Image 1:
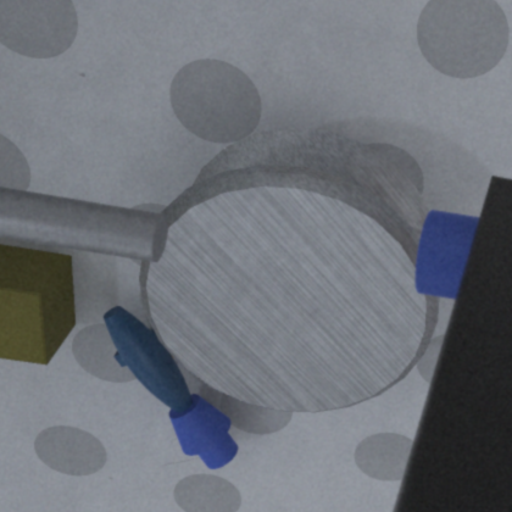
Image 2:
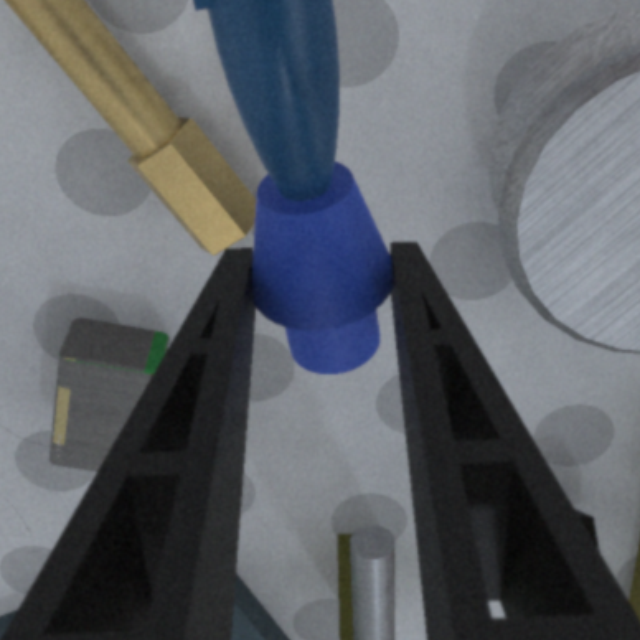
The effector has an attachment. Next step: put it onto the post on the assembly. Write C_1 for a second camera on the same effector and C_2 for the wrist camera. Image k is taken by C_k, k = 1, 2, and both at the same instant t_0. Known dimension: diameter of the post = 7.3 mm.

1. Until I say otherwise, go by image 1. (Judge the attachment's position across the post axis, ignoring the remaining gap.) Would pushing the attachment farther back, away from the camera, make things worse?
No
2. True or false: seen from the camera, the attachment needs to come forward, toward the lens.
False
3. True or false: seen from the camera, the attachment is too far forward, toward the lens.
True
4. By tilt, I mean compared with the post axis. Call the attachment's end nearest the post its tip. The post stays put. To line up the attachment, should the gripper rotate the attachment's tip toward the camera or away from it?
Rotate the tip 11° toward the camera.
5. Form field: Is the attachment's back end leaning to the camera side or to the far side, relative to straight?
The back end leans 11° to the camera side.
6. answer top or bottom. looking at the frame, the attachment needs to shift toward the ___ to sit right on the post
bottom
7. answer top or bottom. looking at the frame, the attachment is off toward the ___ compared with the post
top
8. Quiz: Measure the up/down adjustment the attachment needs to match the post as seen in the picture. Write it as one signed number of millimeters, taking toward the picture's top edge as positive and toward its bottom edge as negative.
-4.6 mm
